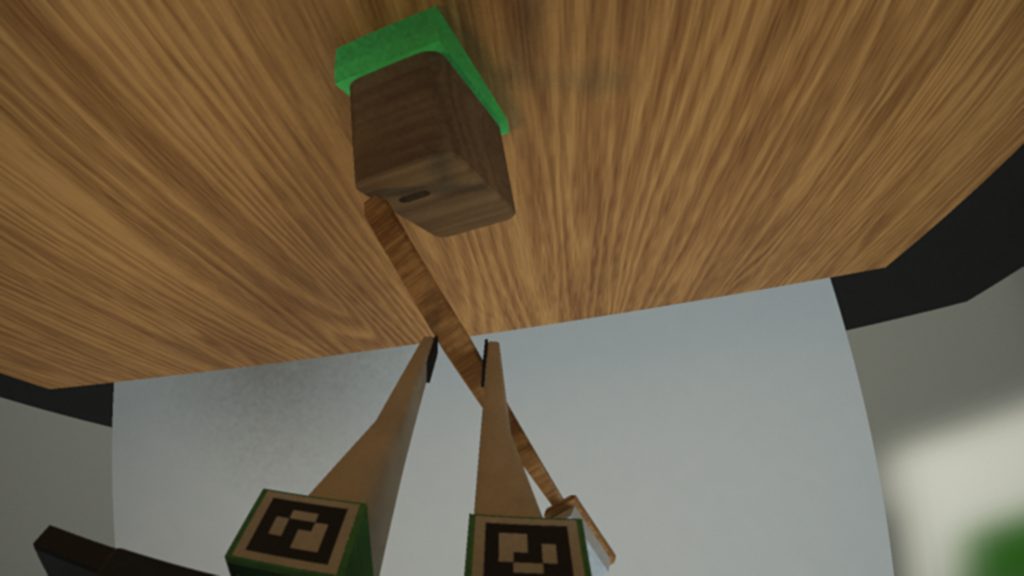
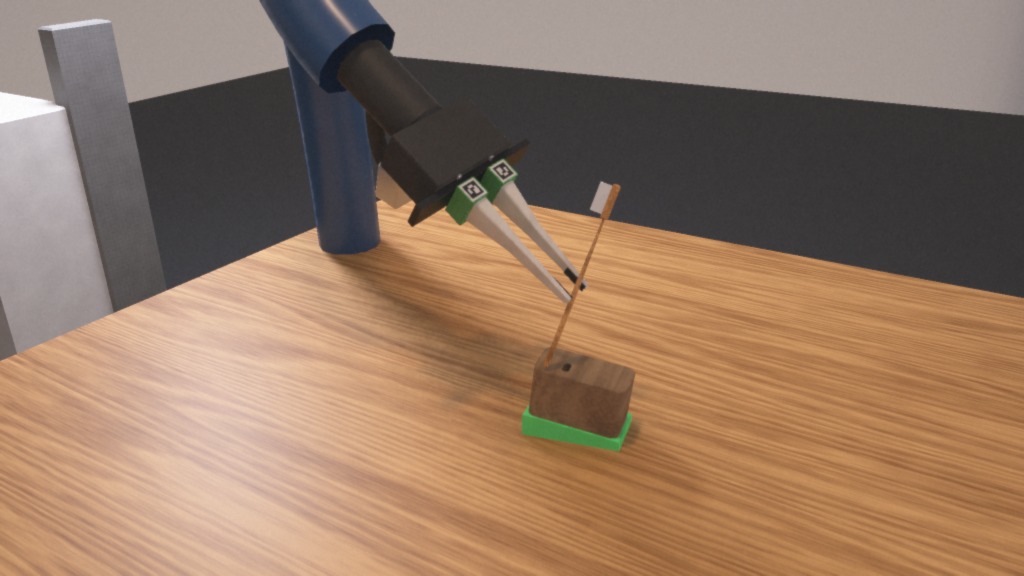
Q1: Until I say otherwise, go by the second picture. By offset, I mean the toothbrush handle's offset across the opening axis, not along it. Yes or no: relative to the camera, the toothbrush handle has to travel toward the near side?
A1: No
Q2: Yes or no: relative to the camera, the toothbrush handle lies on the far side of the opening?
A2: No
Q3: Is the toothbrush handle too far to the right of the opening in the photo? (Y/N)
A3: N
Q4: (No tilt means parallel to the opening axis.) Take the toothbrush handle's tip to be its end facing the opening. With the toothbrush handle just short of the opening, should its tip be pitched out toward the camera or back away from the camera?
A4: Back away from the camera
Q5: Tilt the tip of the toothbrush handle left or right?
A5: Right
